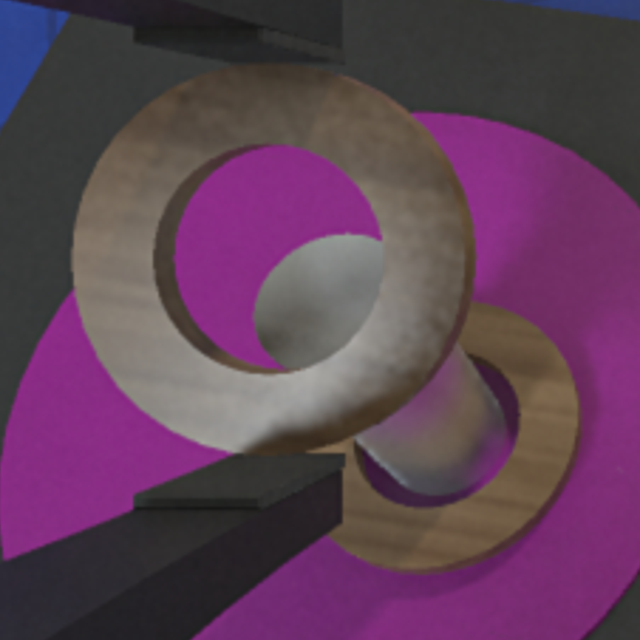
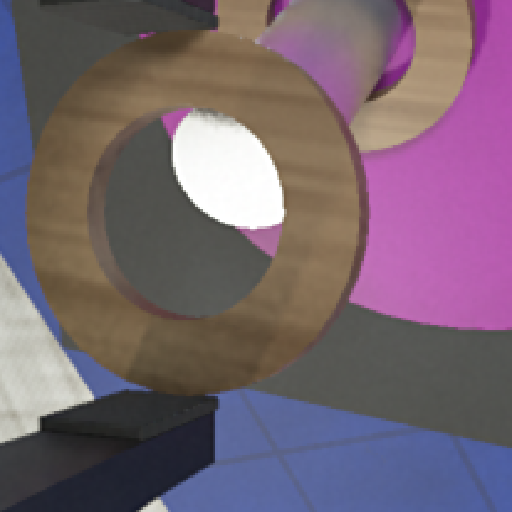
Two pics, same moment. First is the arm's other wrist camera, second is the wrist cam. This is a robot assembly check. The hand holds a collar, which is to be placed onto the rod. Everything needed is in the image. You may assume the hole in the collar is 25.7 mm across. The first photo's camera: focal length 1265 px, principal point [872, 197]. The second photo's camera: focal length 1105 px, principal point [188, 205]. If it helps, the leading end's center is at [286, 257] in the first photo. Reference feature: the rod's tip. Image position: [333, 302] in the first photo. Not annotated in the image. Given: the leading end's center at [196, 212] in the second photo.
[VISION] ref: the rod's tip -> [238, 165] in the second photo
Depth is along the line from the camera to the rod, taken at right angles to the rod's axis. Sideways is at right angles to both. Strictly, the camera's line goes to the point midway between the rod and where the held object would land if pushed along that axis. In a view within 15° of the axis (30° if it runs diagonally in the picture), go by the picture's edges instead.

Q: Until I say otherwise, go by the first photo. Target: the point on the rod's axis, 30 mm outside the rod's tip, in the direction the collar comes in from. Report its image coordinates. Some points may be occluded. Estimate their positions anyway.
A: [232, 181]
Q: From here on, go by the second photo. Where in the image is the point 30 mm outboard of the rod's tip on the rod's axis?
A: [143, 289]
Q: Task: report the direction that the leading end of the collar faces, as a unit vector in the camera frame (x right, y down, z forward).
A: [0.42, 0.00, 0.91]
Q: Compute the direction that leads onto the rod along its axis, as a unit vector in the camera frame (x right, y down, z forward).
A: [0.39, -0.49, 0.78]
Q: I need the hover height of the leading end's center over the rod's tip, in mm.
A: 14.4
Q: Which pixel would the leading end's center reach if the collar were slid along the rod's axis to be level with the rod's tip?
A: [237, 158]
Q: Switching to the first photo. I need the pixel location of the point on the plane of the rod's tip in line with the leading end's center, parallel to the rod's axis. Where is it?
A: [330, 309]
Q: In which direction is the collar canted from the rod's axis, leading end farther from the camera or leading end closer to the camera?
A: farther
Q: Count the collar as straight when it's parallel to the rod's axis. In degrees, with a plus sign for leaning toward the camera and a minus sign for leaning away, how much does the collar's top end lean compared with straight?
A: +21°
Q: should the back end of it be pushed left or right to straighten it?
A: right
